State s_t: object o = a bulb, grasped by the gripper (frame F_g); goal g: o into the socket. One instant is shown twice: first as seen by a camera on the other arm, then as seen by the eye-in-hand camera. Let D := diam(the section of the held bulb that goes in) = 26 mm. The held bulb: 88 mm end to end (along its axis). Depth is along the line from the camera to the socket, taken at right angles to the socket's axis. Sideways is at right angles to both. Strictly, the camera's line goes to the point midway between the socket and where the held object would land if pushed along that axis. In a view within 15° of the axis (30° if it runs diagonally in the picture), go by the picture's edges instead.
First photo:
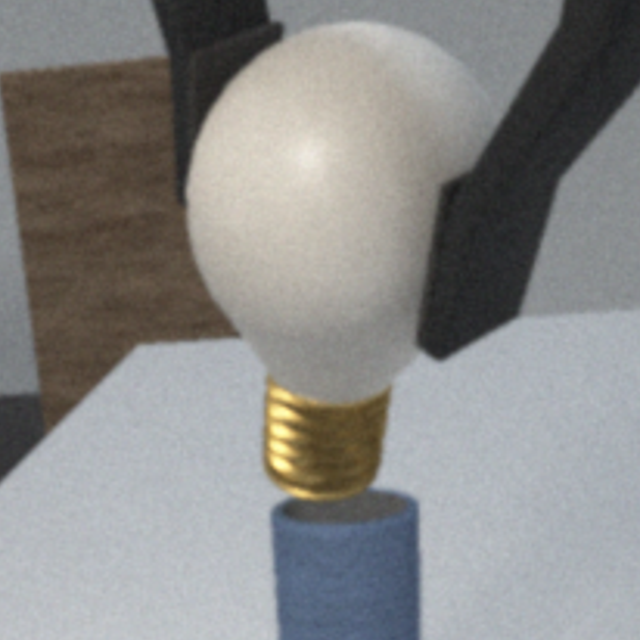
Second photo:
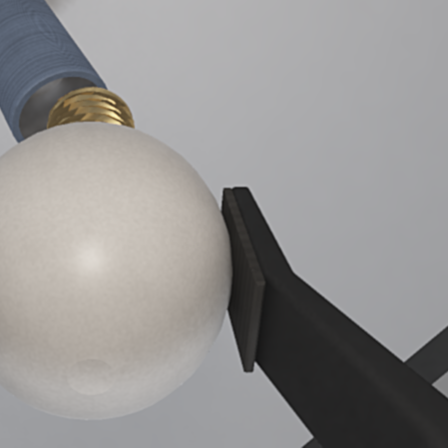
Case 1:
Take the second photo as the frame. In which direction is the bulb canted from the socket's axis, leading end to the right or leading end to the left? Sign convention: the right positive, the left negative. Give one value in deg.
15

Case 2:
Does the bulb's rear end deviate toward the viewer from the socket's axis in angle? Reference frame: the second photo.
yes
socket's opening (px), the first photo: (344, 506)
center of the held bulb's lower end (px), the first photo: (320, 465)
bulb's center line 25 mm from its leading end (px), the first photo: (330, 367)
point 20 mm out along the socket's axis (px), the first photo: (340, 412)
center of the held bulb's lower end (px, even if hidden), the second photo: (91, 124)
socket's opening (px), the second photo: (61, 113)
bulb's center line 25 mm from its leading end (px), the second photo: (91, 170)
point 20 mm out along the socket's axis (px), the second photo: (88, 157)
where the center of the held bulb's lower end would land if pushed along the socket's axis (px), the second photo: (80, 107)
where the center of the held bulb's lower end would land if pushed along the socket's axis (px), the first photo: (322, 502)

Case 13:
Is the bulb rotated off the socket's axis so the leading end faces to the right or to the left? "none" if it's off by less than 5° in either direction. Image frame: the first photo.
left

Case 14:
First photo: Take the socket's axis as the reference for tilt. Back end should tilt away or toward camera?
away

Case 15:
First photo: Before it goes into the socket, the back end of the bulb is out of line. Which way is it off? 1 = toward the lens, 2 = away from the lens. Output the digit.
1
